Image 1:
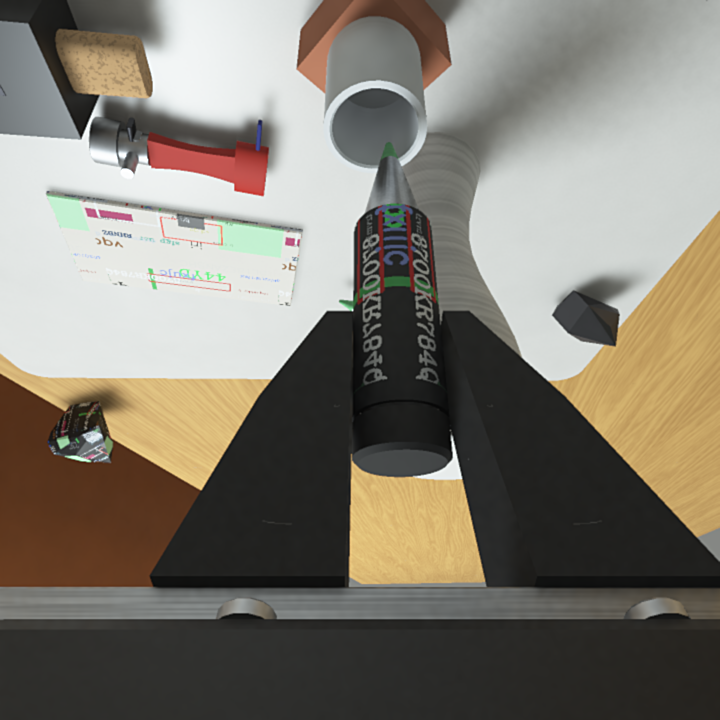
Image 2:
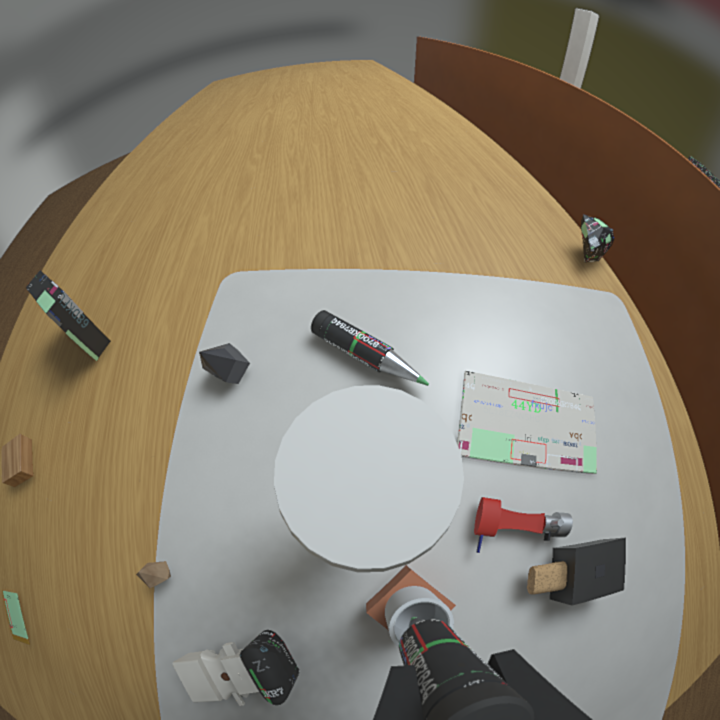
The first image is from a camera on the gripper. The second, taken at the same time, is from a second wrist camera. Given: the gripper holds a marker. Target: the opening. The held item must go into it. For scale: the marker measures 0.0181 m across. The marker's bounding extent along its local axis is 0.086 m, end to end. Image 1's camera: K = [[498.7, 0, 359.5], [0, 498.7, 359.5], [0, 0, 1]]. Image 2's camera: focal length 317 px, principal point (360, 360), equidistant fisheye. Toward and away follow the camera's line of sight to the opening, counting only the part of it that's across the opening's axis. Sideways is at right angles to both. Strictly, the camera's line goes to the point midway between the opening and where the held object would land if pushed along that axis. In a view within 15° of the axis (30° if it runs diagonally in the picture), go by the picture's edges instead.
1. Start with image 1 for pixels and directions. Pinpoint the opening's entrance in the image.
(375, 131)
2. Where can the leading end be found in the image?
(388, 145)
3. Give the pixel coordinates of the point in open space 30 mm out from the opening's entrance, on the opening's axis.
(377, 217)
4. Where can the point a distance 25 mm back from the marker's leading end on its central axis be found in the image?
(391, 214)
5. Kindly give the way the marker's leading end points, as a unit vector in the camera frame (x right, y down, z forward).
[0.00, -0.87, 0.49]
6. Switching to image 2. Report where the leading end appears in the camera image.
(413, 618)
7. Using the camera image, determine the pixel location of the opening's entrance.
(422, 626)
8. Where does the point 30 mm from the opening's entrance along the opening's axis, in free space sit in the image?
(437, 651)
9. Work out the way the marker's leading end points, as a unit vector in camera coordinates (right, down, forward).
[0.01, 0.49, 0.87]
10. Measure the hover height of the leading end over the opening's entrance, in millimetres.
0.2
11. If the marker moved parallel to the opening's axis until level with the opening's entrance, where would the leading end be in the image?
(413, 618)
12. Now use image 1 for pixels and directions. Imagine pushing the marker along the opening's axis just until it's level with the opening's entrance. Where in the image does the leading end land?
(388, 144)
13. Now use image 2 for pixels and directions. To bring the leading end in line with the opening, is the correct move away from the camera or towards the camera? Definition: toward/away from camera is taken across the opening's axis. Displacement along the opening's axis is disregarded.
Away
